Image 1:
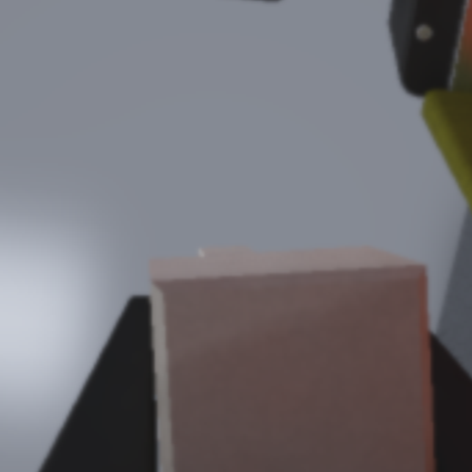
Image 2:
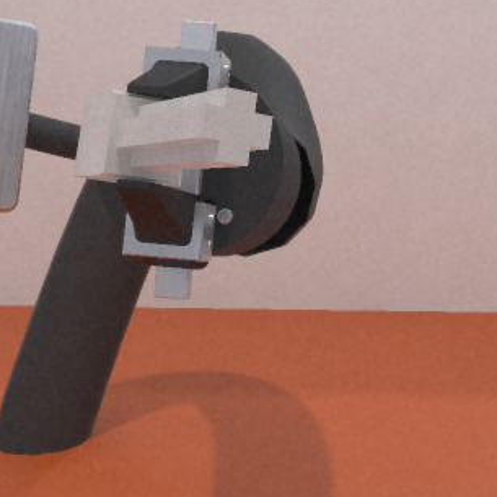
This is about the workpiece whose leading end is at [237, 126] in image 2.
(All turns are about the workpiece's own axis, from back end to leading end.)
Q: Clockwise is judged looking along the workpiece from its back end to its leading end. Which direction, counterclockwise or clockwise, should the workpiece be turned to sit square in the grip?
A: clockwise
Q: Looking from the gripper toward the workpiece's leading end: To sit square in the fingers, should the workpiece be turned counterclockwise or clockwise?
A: clockwise
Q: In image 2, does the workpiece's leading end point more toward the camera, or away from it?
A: toward
